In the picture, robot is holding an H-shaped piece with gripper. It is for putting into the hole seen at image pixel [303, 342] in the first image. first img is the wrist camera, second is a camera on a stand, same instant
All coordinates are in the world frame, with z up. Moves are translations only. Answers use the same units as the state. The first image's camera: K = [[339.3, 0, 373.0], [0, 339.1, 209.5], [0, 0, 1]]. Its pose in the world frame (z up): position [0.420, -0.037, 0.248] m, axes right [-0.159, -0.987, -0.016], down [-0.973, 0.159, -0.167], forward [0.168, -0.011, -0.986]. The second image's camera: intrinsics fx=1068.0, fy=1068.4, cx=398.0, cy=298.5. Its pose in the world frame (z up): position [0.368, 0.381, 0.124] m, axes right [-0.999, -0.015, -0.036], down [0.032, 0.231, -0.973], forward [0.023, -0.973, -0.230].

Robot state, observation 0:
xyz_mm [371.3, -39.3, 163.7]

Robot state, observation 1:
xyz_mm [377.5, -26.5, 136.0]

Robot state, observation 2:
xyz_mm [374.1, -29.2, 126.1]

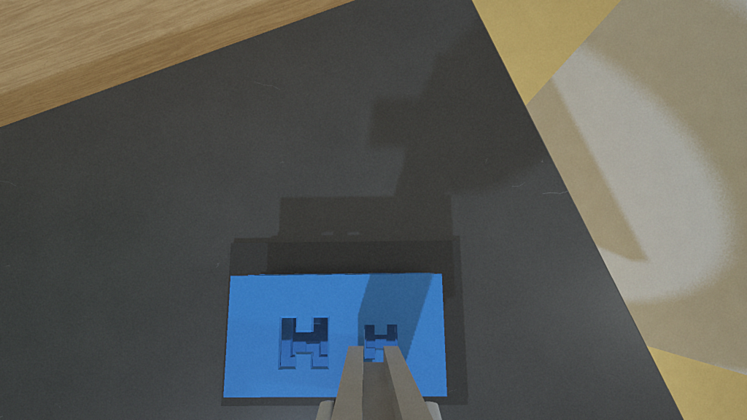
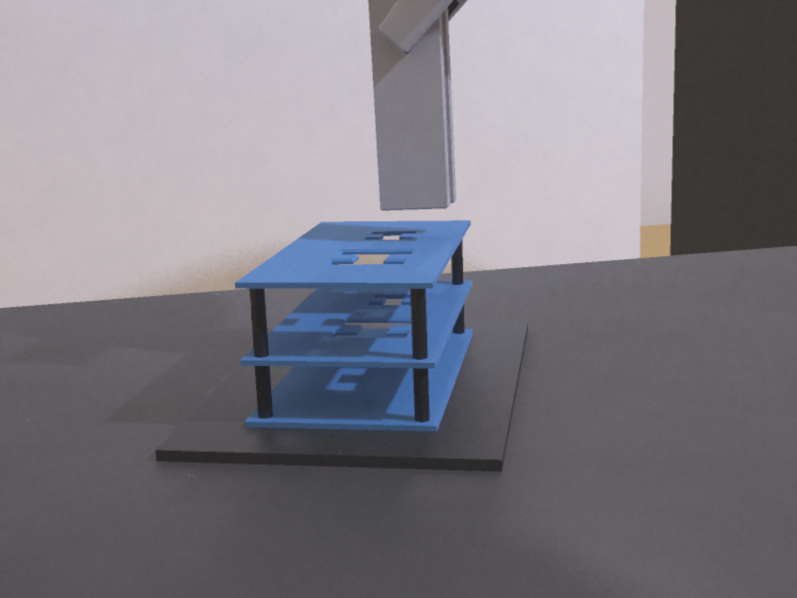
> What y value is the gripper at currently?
-29.2 mm

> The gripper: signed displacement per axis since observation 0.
[2.8, 10.1, -37.6]

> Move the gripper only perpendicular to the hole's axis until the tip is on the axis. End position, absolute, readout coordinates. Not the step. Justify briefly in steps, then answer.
Now at [374.1, -29.2, 126.1]
Move by [17.7, 35.9, 0.0]
x: 374.1 + 17.7 = 391.8
y: -29.2 + 35.9 = 6.7
z: 126.1 + 0.0 = 126.1
Final answer: [391.8, 6.7, 126.1]
